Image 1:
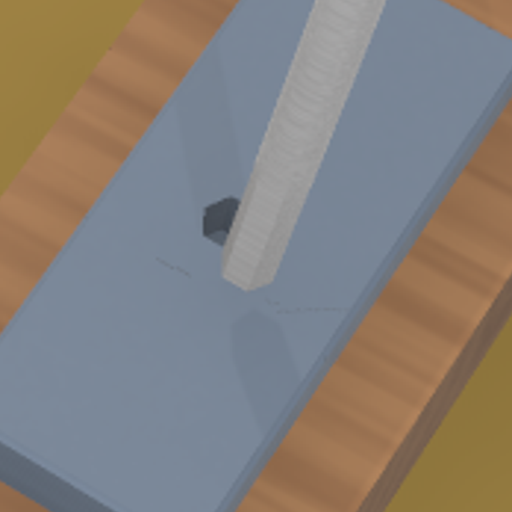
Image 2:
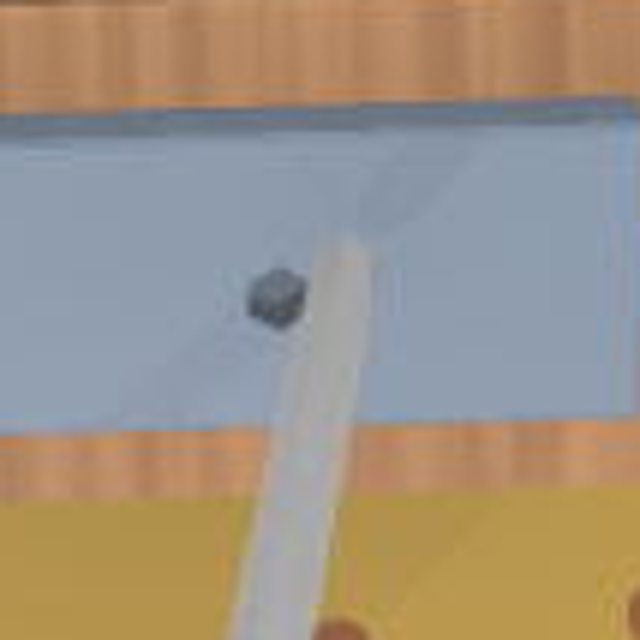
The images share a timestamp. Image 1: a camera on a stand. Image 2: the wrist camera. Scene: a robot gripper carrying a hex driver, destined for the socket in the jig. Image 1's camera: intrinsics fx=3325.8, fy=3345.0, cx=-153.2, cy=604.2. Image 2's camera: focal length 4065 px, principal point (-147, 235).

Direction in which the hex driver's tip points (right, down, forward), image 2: [0.18, -0.33, 0.93]
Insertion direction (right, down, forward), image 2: [0.00, -0.32, 0.95]
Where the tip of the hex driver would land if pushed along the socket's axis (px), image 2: (341, 250)
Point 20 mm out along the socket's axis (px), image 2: (314, 424)
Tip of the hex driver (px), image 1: (245, 269)
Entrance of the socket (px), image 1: (230, 223)
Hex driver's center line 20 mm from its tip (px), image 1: (324, 67)
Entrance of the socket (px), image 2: (279, 298)
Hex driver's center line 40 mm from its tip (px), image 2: (290, 536)
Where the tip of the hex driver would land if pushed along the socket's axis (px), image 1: (240, 286)
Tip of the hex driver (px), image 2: (345, 263)

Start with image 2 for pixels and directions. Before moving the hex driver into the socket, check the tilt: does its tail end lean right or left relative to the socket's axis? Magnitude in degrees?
Left, 10°

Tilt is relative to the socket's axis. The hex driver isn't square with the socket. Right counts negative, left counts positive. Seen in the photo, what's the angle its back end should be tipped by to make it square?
-10°

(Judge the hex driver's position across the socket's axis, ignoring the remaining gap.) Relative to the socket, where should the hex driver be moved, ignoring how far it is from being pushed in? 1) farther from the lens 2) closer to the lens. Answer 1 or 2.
1

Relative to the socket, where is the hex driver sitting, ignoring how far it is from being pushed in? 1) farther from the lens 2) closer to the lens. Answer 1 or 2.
2

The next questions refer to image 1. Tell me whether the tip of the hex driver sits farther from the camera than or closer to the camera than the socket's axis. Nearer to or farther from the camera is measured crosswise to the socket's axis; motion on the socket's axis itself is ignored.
Closer
